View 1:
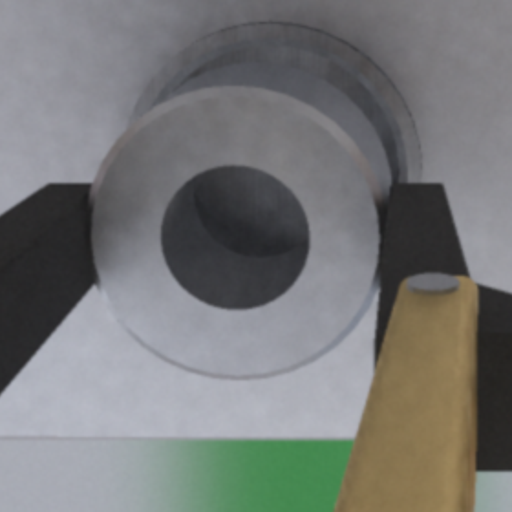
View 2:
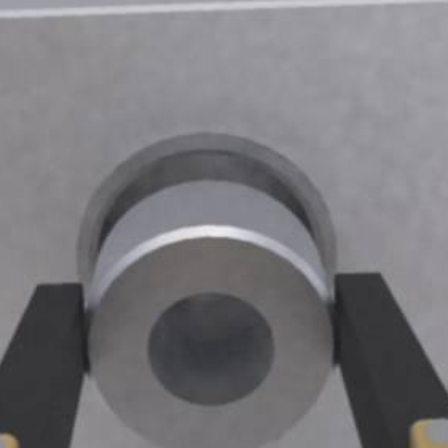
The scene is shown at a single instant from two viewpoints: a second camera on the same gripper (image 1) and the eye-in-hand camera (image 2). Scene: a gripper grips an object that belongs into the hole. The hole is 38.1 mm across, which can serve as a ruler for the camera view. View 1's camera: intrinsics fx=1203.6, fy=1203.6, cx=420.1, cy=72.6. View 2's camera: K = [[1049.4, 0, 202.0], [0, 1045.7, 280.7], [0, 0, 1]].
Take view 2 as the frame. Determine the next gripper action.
It's lined up and straight, so push it straight in.
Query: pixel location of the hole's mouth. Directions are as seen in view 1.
(271, 173)
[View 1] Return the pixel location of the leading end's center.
(259, 194)
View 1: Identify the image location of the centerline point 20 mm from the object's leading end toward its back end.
(237, 234)
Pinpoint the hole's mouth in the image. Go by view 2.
(206, 263)
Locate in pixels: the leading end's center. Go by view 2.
(208, 290)
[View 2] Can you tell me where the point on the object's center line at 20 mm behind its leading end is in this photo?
(210, 345)
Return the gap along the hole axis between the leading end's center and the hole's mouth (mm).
12.1 mm
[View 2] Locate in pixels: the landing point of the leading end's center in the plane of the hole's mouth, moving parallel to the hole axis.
(207, 261)
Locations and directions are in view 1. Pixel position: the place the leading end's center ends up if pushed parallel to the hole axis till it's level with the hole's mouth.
(270, 174)
